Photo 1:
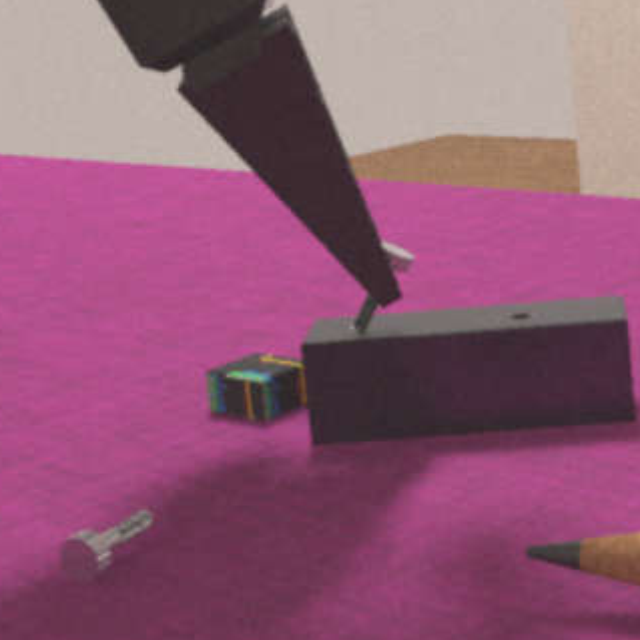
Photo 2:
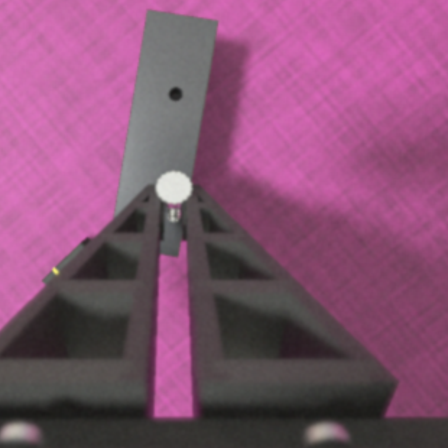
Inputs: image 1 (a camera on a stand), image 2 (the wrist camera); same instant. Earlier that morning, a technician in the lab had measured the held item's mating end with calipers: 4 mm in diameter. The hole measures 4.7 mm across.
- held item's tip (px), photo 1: [358, 331]
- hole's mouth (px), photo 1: [520, 316]
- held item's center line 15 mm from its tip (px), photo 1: [384, 274]
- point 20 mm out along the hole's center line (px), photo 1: [513, 235]
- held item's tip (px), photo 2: [173, 216]
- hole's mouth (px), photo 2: [175, 94]
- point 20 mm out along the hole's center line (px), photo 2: [173, 81]
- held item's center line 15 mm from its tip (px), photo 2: [173, 197]
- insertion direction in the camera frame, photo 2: [0.04, -0.04, 1.00]
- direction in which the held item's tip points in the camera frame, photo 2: [0.00, 0.46, 0.89]
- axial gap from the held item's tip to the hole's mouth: 1.0 mm
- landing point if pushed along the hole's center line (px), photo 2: [173, 215]
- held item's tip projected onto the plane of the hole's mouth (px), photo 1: [359, 335]
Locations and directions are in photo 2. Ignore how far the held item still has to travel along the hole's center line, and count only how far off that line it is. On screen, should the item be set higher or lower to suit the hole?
higher
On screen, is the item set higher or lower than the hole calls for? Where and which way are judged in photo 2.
lower
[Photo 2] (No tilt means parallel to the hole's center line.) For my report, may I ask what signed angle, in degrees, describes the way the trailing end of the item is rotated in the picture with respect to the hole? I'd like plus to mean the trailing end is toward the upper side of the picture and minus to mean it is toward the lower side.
+30°
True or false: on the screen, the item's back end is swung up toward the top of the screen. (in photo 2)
True
